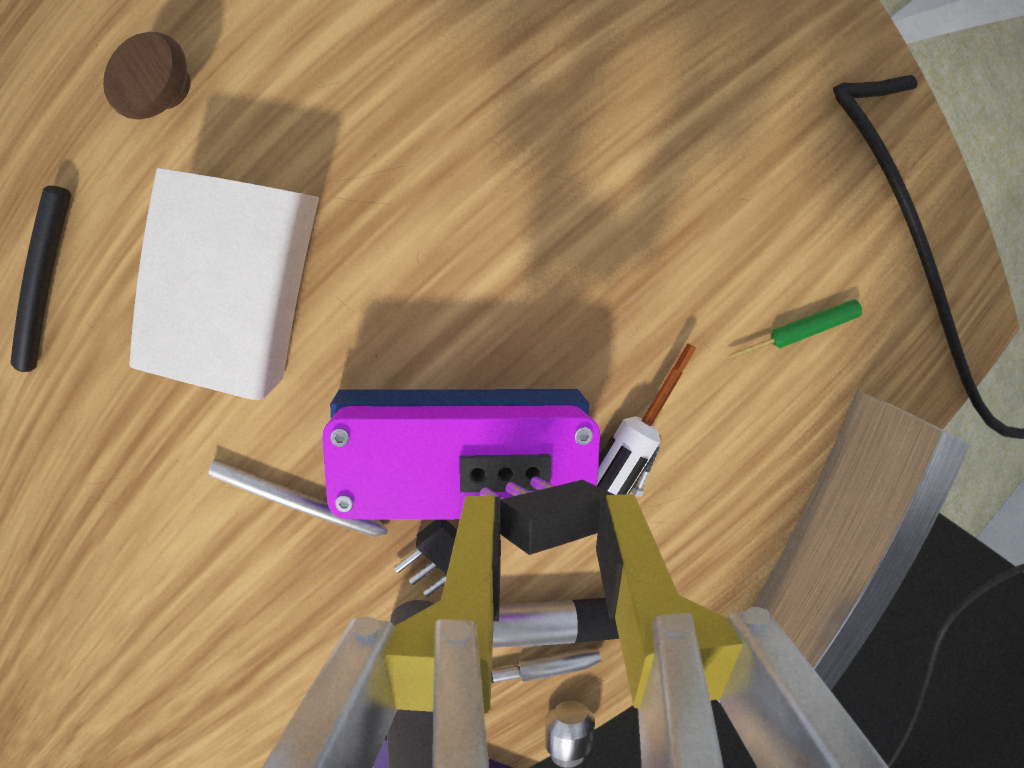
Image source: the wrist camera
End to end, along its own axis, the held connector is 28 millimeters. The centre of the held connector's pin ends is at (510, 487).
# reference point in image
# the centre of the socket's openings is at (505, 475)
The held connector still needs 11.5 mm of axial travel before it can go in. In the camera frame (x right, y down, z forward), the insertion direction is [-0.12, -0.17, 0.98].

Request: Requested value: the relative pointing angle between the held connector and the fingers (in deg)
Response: 33.9°

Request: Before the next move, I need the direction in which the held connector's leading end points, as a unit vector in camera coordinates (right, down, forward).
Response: [-0.54, -0.16, 0.83]

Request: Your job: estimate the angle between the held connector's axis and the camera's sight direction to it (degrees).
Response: 38.2°

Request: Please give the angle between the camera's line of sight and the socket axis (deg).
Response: 20.3°

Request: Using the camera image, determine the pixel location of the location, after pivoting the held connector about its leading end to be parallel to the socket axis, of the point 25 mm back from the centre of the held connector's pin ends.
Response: (523, 525)

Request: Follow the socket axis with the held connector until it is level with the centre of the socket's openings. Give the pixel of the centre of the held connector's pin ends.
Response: (505, 473)

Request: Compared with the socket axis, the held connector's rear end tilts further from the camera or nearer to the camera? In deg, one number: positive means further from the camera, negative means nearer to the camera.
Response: 9.3

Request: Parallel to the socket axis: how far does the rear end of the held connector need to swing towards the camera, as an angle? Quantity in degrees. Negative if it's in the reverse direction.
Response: 9.3

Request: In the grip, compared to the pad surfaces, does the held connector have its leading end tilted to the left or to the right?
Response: Left

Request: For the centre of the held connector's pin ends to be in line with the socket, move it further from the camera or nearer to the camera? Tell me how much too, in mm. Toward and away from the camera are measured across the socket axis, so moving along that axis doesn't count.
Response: Further, 0.5 mm

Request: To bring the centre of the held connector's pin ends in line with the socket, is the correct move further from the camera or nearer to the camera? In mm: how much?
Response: Further, 0.5 mm
